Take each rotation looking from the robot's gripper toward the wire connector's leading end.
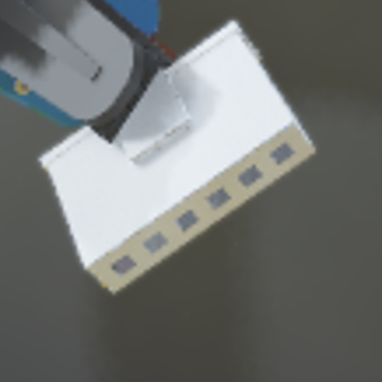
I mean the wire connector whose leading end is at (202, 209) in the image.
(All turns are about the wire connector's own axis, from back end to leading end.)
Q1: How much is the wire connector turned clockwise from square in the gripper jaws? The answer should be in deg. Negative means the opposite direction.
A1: -14
